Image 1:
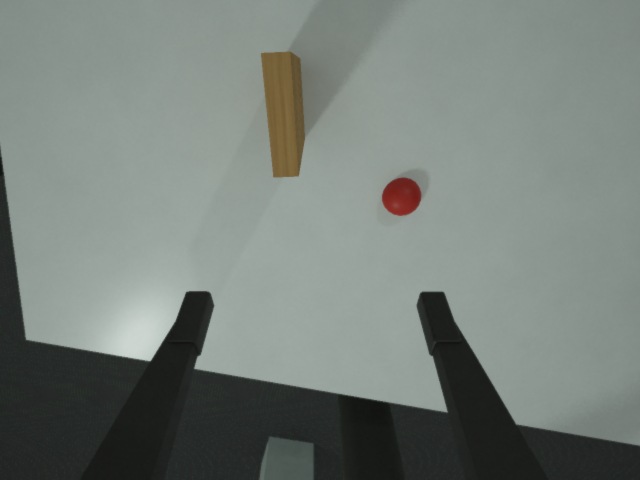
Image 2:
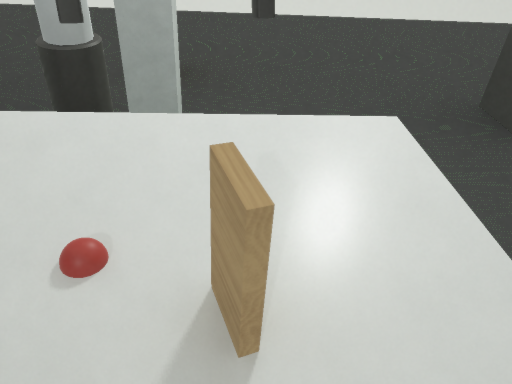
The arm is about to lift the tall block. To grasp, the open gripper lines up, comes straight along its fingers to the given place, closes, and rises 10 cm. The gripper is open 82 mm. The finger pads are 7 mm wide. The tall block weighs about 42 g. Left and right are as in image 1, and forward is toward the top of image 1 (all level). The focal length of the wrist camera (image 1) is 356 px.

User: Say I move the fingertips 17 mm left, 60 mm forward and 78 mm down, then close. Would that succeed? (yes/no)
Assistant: yes

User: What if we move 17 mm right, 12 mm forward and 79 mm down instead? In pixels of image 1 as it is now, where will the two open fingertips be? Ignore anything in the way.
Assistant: [274, 204] and [413, 204]

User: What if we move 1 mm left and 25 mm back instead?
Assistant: [217, 346] and [408, 346]

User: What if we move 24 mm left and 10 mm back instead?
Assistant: [158, 318] and [357, 318]

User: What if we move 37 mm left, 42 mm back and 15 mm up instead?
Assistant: [127, 404] and [326, 404]

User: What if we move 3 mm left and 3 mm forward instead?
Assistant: [203, 293] and [410, 293]

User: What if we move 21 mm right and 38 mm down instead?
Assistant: [276, 253] and [440, 254]

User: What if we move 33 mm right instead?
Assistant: [296, 298] and [500, 298]

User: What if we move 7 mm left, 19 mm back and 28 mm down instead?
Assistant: [218, 297] and [384, 297]
